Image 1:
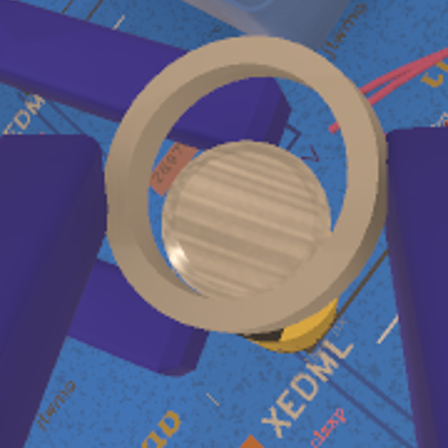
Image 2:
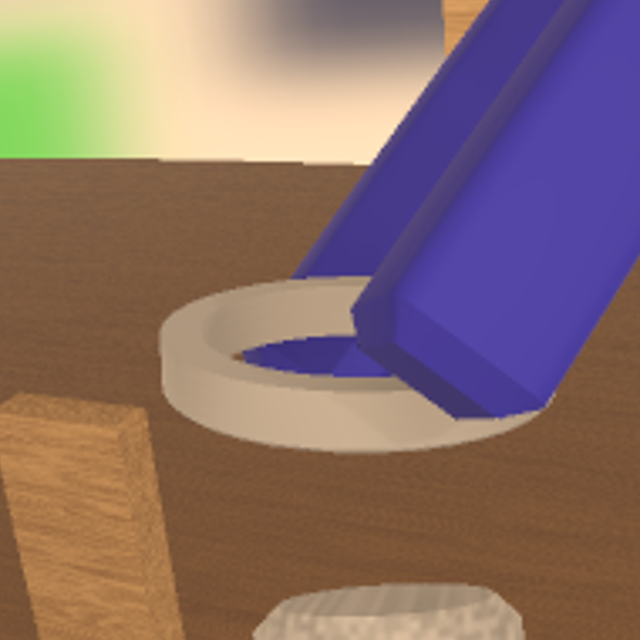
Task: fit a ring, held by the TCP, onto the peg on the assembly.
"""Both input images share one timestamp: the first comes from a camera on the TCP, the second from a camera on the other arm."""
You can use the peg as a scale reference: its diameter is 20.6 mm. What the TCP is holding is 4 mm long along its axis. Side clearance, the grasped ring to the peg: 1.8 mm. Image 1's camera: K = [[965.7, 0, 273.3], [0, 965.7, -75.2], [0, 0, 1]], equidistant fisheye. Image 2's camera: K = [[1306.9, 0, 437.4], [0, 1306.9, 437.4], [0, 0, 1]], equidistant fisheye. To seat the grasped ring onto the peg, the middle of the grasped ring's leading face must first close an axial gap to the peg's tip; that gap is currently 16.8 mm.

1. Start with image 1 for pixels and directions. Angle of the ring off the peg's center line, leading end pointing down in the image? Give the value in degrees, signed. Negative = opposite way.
2
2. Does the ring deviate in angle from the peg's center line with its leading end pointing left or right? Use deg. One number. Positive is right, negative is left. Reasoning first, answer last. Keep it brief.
Leading end at [249, 188]
10 mm back along its center line: [205, 166]
If it were straight, that would be at [242, 167]
The difference has a component of 37.7 px left
At about 10.7 px/mm, that's 37.7 / 10.7 = 3.5 mm
Its rear end leans asin(3.5 / 10) = 20° that way, so its leading end points right
So: 20
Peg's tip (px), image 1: [244, 219]
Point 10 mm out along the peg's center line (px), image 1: [237, 205]
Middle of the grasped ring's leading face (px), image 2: [359, 380]
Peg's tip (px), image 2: [386, 598]
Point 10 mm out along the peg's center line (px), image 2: [378, 468]
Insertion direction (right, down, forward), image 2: [0.06, 1.00, 0.02]
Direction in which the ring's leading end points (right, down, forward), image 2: [-0.03, 0.93, 0.36]
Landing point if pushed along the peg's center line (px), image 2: [371, 596]
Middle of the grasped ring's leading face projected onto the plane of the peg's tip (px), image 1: [260, 214]
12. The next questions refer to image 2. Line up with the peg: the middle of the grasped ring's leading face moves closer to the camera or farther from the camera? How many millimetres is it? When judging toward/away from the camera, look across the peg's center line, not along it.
1.7 mm closer
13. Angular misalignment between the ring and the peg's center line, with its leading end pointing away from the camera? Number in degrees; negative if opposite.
20
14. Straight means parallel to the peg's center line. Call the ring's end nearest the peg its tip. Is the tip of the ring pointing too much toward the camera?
No
